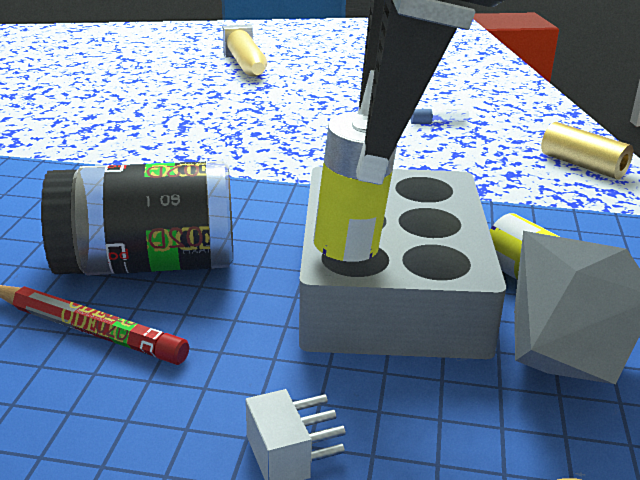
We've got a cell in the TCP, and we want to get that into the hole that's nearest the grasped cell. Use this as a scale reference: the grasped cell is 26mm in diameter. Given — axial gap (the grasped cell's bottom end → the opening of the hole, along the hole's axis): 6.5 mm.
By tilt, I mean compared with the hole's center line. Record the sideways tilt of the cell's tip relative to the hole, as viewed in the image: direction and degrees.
Left, 5°
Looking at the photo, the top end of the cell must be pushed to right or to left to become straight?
left
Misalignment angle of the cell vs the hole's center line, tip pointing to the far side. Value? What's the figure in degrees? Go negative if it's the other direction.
1
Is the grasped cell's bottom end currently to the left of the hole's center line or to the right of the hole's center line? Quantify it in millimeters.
4.0 mm left
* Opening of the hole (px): (355, 258)
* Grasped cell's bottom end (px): (345, 244)
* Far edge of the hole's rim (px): (355, 241)
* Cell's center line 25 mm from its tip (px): (354, 188)
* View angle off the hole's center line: 58°
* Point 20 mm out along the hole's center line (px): (357, 214)
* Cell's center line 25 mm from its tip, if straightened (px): (348, 187)
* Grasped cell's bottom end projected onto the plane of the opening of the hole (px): (345, 258)
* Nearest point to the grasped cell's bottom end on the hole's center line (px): (356, 244)
